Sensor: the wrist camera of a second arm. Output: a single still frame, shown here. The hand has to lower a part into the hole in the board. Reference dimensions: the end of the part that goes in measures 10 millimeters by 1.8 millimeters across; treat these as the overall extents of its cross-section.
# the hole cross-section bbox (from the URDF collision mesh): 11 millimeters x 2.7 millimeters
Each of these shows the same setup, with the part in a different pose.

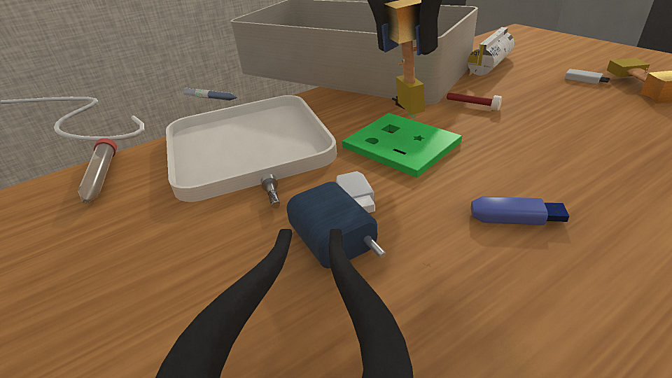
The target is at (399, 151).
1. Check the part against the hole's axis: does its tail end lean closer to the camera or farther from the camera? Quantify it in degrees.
0.9° farther
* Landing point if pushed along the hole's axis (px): (410, 144)

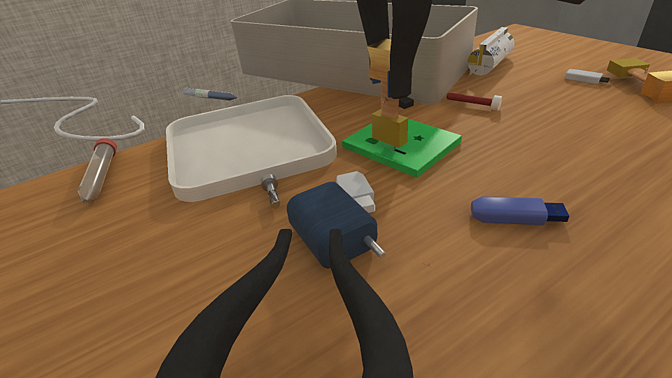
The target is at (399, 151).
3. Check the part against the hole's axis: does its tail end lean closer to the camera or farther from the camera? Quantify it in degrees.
0.4° farther
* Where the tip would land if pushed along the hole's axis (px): (389, 149)

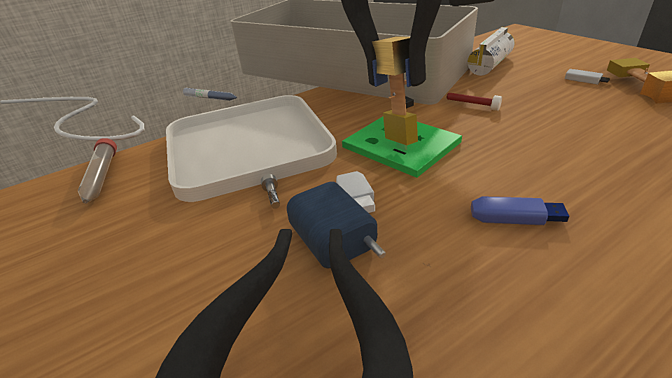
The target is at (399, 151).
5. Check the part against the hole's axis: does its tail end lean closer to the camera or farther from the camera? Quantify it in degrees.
10.2° farther
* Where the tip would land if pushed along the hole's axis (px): (401, 153)

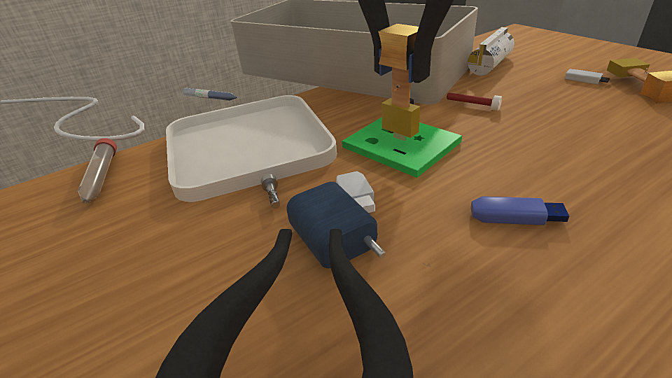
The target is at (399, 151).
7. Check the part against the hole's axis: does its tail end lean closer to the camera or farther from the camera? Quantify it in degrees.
0.0°
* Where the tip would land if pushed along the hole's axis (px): (399, 151)
